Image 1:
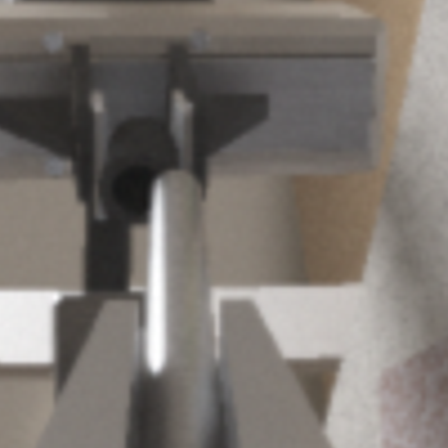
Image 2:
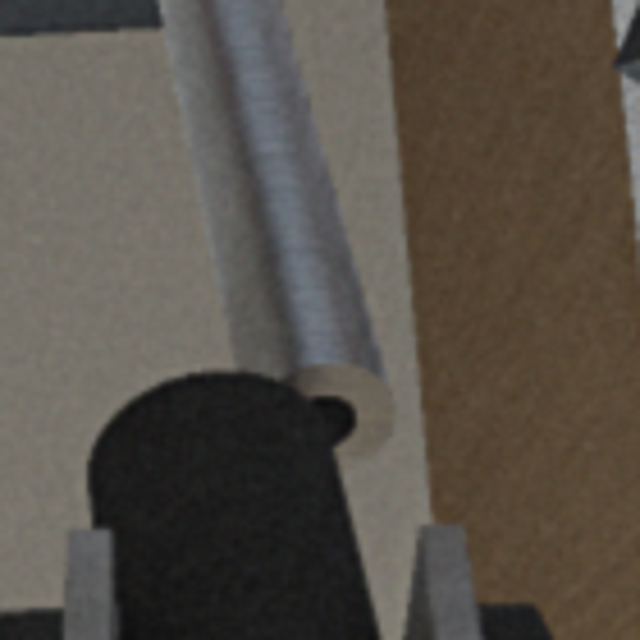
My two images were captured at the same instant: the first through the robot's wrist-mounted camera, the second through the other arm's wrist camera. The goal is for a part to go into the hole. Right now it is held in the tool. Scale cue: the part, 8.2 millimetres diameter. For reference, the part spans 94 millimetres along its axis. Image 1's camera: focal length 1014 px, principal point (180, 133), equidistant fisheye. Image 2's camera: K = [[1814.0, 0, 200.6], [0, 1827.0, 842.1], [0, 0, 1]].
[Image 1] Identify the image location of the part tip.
(176, 193)

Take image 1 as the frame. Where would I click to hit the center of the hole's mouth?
(137, 189)

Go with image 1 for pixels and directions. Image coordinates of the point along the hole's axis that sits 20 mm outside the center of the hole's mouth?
(133, 228)

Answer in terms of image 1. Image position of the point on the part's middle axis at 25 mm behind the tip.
(178, 245)

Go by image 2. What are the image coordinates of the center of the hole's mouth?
(210, 466)

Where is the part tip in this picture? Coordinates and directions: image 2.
(322, 423)

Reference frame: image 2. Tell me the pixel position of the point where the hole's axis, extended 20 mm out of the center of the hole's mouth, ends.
(167, 239)

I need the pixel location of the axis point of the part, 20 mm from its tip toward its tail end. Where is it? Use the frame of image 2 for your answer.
(269, 206)

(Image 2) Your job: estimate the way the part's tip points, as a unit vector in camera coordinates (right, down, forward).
[0.12, 0.80, -0.59]

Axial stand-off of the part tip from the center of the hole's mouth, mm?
3.0 mm

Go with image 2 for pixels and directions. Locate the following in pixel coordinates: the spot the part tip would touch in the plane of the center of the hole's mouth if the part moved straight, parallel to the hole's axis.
(331, 460)

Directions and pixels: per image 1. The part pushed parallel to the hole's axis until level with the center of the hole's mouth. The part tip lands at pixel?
(176, 188)

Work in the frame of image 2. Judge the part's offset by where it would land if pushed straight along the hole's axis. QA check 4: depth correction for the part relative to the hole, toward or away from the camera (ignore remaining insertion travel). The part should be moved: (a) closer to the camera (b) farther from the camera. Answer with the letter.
a

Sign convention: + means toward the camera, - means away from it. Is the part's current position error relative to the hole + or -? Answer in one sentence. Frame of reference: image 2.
The error is -.

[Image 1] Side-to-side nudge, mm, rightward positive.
-6.6 mm
